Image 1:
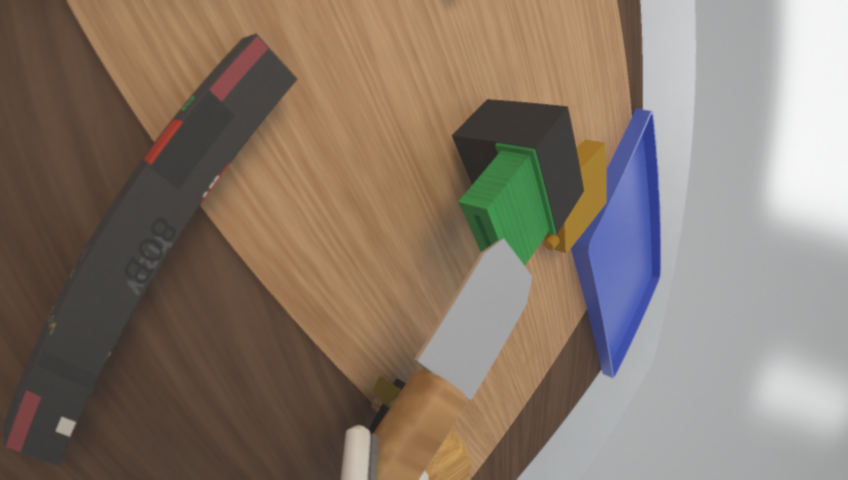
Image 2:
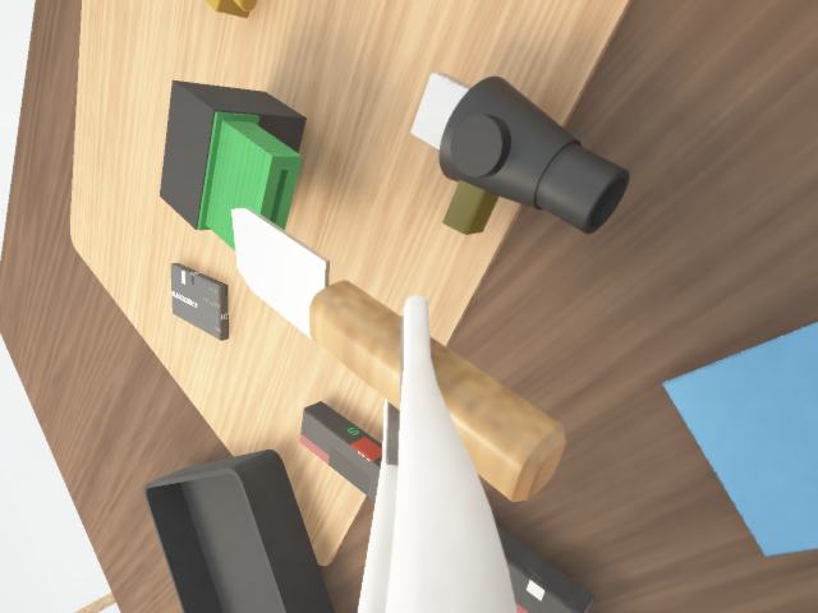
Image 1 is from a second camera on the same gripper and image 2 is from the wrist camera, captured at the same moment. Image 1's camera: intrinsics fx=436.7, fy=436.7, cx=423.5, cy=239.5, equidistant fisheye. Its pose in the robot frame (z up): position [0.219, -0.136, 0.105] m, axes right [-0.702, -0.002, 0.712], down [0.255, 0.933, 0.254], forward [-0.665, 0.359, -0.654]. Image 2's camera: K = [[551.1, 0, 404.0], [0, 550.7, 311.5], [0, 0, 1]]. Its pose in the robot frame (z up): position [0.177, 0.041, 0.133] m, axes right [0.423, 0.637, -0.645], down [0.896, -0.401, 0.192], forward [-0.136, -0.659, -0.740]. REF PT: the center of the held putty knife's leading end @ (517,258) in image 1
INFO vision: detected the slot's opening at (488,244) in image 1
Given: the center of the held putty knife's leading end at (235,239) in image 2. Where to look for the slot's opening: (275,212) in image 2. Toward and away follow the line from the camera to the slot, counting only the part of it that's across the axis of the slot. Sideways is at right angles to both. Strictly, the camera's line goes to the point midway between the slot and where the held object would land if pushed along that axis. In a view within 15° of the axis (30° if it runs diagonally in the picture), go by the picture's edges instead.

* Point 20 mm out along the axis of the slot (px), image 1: (453,290)
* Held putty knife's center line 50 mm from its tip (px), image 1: (428,407)
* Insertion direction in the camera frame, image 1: [0.60, -0.71, 0.38]
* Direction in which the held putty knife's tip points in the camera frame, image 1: [0.53, -0.78, 0.33]
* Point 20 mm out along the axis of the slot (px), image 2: (315,244)
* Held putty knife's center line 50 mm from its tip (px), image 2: (348,323)
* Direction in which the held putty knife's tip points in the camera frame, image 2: [-0.70, -0.47, 0.54]
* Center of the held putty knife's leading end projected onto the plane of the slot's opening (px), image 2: (226,231)
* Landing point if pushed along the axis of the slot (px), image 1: (525,246)
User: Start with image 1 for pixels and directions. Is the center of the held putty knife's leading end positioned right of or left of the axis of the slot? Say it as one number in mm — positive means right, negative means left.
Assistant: 10
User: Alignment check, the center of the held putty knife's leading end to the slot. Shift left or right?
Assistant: Left
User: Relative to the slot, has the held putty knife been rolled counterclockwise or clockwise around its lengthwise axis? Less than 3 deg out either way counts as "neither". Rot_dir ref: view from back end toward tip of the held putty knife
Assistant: Counterclockwise
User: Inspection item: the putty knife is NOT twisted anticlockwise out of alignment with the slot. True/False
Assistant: False
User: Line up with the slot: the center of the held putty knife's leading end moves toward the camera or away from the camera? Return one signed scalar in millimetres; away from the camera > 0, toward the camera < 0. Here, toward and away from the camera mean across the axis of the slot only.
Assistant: 13
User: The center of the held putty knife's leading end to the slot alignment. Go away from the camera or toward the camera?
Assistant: Away
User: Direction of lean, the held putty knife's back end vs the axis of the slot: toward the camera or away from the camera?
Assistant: Away
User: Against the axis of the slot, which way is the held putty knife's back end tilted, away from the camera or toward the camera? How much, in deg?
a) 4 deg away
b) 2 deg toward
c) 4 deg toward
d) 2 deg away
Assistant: a
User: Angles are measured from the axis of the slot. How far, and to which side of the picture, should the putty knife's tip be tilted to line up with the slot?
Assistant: 5° to the right
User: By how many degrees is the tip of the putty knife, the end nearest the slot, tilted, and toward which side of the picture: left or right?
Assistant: 5° to the left
